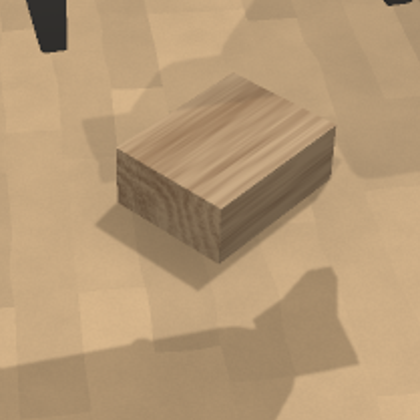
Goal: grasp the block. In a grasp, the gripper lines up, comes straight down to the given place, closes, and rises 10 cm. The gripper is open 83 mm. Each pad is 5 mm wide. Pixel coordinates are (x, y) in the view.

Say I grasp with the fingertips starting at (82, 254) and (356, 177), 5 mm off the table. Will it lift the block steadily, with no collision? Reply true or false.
false
